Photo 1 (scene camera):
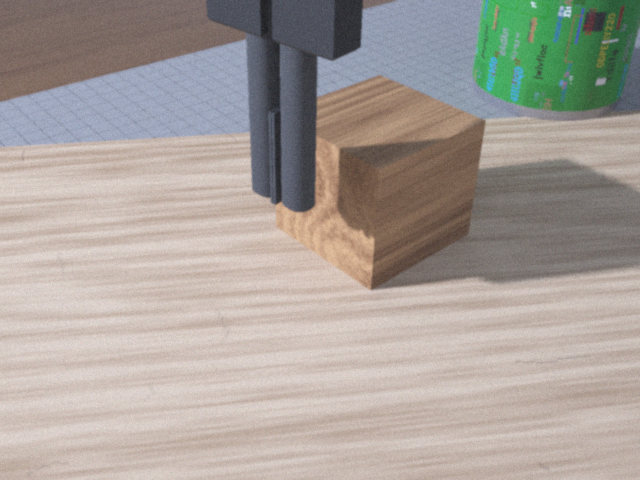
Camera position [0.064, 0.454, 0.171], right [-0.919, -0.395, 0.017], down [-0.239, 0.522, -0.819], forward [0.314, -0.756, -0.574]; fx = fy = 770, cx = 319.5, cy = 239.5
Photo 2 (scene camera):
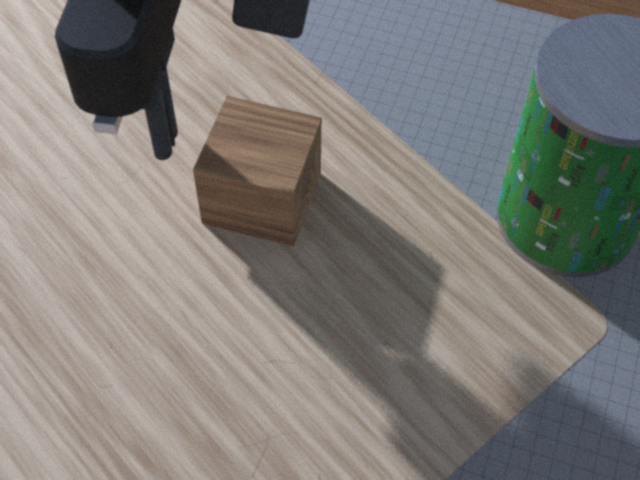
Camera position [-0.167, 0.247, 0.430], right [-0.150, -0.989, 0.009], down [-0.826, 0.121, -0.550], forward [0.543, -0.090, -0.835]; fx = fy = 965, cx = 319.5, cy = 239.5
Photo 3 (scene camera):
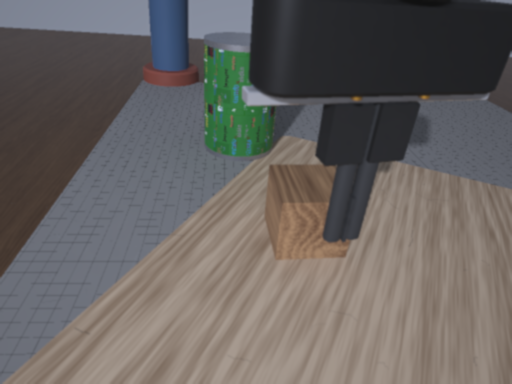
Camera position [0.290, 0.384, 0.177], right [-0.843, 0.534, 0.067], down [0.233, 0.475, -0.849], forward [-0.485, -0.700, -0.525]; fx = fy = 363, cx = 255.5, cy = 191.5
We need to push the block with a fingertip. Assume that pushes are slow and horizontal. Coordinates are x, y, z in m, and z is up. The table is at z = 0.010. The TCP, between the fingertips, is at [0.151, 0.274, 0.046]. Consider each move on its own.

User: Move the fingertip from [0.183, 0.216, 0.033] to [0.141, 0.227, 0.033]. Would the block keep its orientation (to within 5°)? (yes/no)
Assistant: yes

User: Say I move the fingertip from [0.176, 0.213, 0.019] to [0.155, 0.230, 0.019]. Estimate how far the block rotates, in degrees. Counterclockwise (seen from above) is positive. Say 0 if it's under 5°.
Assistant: 18

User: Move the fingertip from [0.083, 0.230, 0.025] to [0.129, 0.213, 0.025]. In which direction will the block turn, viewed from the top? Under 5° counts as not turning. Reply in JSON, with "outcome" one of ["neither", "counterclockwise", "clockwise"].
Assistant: {"outcome": "counterclockwise"}
